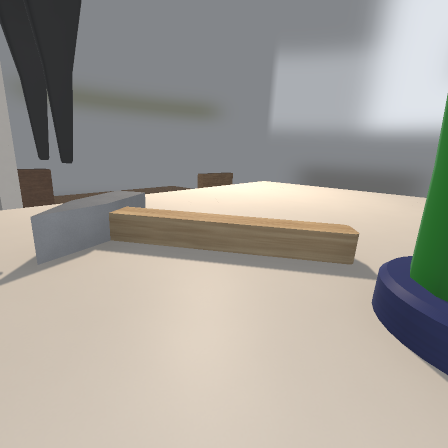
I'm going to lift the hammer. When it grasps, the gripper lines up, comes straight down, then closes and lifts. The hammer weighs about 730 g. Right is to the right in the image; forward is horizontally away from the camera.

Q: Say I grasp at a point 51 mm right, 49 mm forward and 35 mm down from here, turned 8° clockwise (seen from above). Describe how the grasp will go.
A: It slips out as the fingers close.
